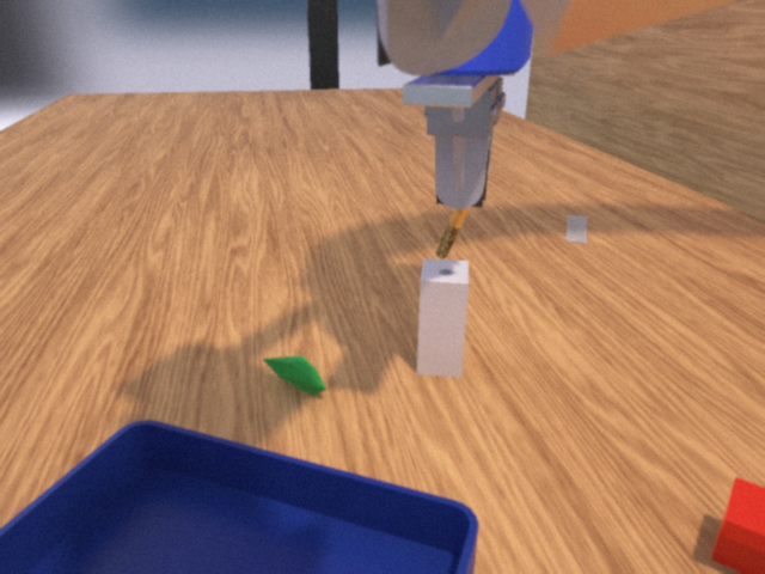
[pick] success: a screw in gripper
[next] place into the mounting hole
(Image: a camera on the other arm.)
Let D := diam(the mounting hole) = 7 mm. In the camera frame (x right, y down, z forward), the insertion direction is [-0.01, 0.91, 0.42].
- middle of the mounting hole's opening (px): (446, 272)
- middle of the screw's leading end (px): (441, 254)
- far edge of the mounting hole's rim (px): (446, 269)
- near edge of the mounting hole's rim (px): (445, 275)
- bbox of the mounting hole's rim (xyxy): [438, 269, 453, 275]
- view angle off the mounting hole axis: 67 degrees
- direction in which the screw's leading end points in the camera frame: [-0.23, 0.62, 0.75]
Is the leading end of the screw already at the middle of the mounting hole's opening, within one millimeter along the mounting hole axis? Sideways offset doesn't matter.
no
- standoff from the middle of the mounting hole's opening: 6.5 mm
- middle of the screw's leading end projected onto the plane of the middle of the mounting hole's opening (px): (440, 267)
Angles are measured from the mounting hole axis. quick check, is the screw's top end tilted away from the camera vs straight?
no
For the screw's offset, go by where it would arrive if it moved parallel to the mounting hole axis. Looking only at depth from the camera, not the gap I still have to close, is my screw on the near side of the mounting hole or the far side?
It's on the far side.
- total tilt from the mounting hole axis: 29 degrees
